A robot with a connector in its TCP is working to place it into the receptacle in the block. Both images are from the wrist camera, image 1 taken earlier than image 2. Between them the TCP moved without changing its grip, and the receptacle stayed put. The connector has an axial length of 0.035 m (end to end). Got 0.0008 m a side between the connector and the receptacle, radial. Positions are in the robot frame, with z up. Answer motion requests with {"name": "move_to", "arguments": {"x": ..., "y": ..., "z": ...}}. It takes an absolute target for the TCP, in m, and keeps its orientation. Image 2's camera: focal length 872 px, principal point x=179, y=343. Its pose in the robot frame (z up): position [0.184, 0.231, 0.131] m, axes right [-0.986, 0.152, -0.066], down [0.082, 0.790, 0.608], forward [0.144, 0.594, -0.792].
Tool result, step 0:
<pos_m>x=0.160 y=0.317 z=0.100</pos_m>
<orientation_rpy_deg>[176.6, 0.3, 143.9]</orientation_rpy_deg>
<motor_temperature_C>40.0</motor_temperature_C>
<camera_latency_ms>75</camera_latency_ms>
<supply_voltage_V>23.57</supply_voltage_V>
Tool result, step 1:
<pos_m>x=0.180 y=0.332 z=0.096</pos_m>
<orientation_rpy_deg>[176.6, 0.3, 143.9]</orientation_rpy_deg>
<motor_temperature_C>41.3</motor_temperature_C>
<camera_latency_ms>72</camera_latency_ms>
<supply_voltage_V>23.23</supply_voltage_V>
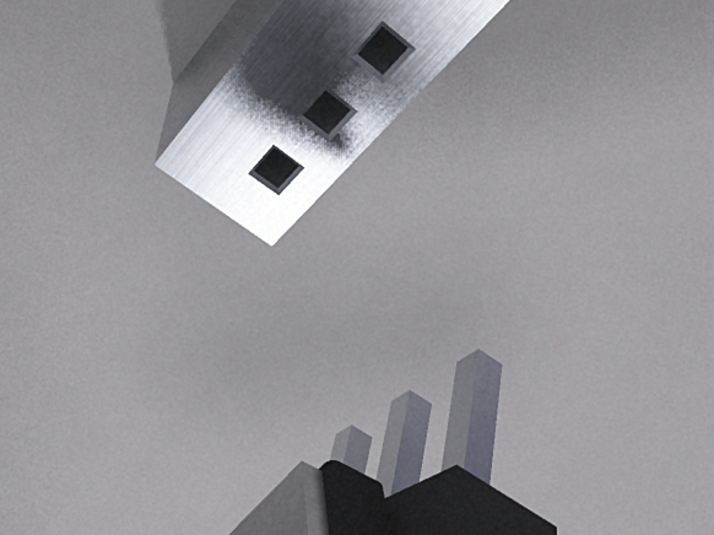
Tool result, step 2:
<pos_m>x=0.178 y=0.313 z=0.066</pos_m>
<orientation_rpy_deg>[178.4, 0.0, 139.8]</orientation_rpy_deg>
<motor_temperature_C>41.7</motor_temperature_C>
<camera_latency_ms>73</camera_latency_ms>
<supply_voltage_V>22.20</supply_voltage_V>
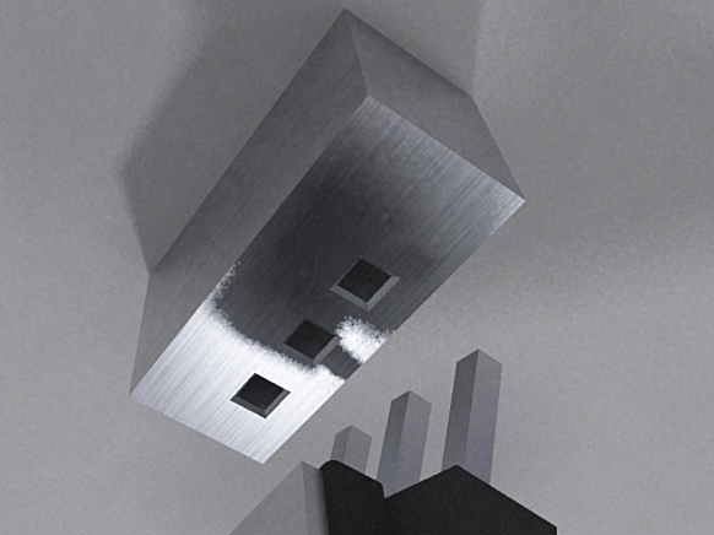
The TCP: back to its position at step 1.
{"name": "move_to", "arguments": {"x": 0.180, "y": 0.332, "z": 0.096}}
